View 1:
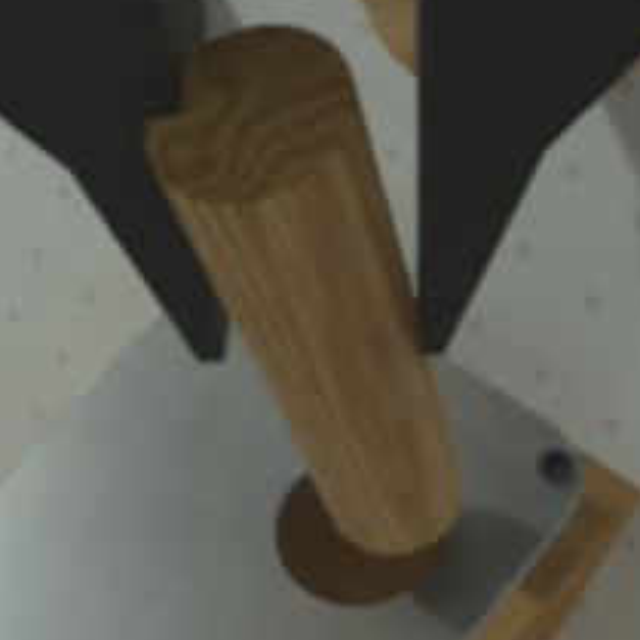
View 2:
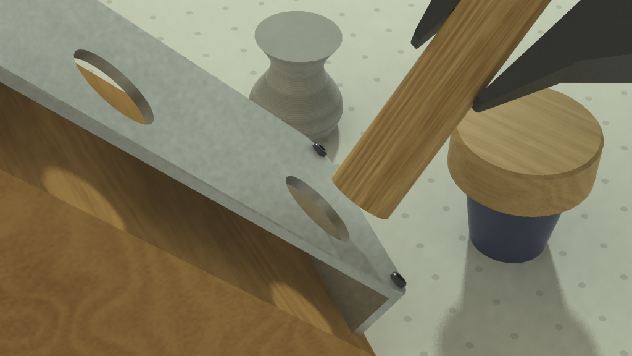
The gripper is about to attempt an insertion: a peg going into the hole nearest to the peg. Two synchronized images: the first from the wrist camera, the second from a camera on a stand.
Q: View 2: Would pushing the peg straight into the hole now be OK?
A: Not yet. Swing the peg's back end 9 degrees down in the image, pivoting on its tip. Shift the peg 5.3 mm up in the image. Then slide it straight in.
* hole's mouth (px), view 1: [357, 529]
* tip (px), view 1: [396, 491]
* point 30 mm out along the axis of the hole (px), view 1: [348, 416]
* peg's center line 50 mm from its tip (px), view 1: [302, 251]
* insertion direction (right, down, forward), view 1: [0.08, 0.33, 0.94]
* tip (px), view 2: [360, 197]
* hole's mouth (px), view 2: [317, 208]
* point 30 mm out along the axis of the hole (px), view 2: [404, 124]
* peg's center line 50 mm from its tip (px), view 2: [482, 31]
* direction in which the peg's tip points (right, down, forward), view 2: [-0.57, 0.79, 0.22]
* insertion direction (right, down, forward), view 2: [-0.69, 0.68, 0.25]
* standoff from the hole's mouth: 9.6 mm
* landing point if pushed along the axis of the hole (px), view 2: [332, 223]
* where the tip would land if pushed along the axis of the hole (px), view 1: [397, 523]
